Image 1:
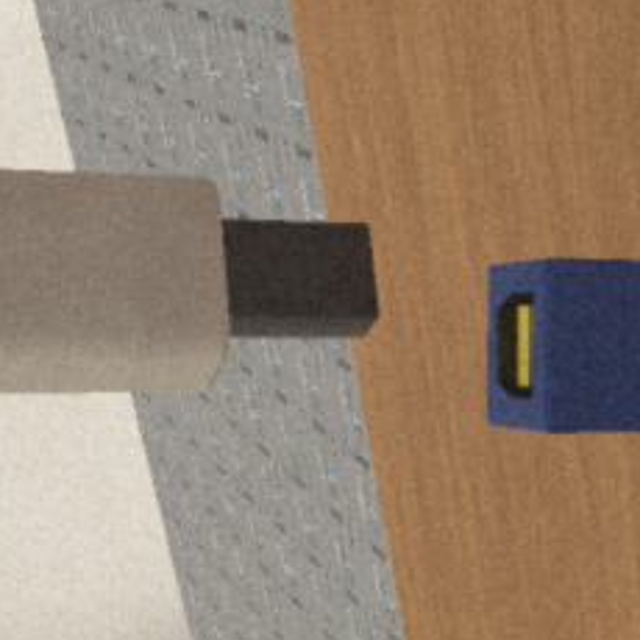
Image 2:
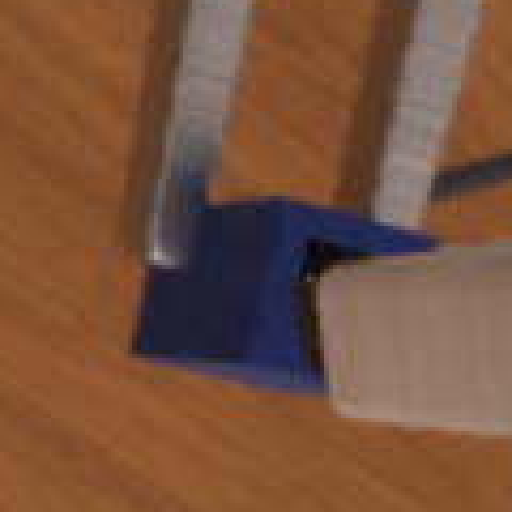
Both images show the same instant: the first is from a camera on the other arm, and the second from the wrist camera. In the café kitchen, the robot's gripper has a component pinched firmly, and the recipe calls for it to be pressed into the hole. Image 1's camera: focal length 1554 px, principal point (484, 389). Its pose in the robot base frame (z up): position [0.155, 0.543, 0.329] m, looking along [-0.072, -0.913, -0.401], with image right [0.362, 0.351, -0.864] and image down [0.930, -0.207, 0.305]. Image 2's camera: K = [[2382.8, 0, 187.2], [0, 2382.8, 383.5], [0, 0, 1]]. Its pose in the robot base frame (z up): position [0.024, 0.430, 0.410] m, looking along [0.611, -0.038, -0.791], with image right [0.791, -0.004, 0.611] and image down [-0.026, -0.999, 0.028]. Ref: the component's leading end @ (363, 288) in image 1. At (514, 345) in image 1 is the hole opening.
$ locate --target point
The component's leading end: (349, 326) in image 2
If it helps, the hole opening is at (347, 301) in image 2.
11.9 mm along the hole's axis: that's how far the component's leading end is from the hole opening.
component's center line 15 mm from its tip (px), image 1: (173, 285)
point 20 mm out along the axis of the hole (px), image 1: (271, 344)
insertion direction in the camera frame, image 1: [0.93, -0.01, 0.36]
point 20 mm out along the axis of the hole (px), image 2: (467, 301)
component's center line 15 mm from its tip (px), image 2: (444, 329)
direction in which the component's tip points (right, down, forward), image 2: [-0.34, -0.03, 0.94]
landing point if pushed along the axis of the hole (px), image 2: (285, 324)
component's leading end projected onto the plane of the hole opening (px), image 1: (501, 291)
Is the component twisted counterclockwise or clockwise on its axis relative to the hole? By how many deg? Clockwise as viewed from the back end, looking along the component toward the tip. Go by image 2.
counterclockwise, 21.1°
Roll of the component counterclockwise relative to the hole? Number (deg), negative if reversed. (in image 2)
21.1
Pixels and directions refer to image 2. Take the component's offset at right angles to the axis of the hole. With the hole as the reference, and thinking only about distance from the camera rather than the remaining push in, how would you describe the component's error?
Closer to the camera than the target
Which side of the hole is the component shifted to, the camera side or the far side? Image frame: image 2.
The camera side, 5.0 mm.
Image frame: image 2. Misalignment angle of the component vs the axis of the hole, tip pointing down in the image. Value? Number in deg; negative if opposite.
0.0
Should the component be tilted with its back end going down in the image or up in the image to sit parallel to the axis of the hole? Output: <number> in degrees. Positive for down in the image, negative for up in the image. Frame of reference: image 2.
0.0
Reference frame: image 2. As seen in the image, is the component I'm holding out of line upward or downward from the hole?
downward
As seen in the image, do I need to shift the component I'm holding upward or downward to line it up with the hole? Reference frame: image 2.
upward
